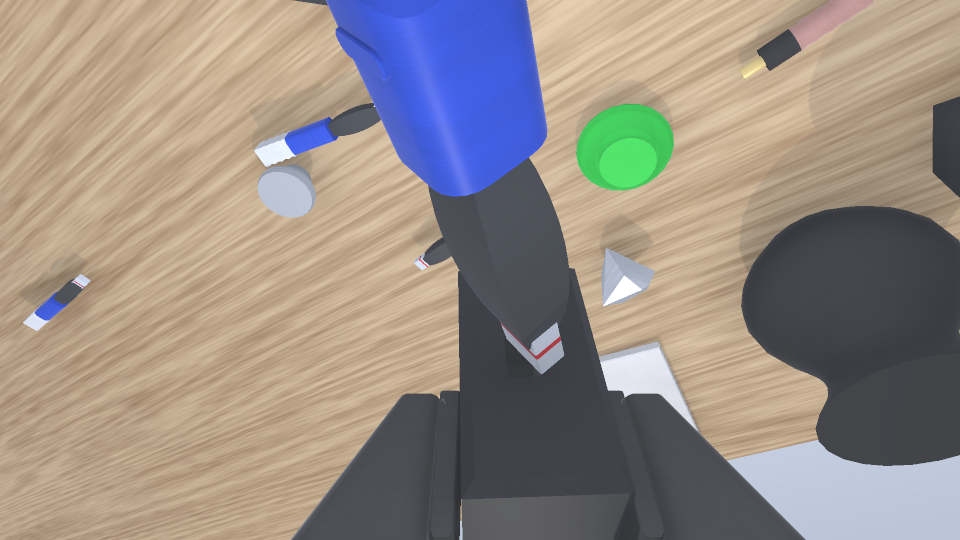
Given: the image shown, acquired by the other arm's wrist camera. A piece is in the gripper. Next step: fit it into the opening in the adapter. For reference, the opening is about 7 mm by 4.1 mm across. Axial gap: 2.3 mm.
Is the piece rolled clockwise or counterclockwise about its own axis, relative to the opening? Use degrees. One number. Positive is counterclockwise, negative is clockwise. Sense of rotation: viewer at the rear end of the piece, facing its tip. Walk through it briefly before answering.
Across its tip, its midline runs from (523, 357) to (546, 338)
Matched to the opening, that would run from (520, 350) to (550, 345)
So it's rolled about 33° counterclockwise
Final answer: 33
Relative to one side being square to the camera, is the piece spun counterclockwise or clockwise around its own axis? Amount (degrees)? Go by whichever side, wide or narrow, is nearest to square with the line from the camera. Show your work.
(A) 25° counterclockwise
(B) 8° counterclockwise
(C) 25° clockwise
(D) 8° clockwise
Across its tip, its midline runs from (523, 357) to (546, 338)
Square to the camera, that would run from (520, 351) to (549, 343)
So it's rolled about 25° counterclockwise
Final answer: A
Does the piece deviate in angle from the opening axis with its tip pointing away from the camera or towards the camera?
Away
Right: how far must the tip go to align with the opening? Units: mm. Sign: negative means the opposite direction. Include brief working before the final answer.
Tip at (535, 347), opening at (522, 354)
Gap along the axis ≈ 2.3 mm
Pushed straight in, it lands at (533, 360)
Its miss has a component of 12.1 px right
Scale that way ≈ 8.25 px/mm
Offset = 12.1 / 8.25 = 1.5 mm
Final answer: -1.5
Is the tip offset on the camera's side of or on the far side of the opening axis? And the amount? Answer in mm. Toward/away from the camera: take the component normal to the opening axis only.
0.7 mm to the camera's side
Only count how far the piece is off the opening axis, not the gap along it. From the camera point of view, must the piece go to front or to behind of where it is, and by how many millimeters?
To behind, 0.7 mm
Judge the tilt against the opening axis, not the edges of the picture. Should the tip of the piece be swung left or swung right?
It should be swung left.
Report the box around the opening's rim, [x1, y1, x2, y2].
[503, 332, 542, 377]
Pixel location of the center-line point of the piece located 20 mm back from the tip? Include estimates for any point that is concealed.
(502, 243)
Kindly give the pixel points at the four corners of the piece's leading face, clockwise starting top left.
(506, 339), (528, 321), (565, 356), (541, 376)
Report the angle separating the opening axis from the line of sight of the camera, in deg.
41
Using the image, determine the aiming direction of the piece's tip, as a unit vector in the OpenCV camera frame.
[0.23, 0.58, 0.79]
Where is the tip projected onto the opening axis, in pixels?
(523, 341)
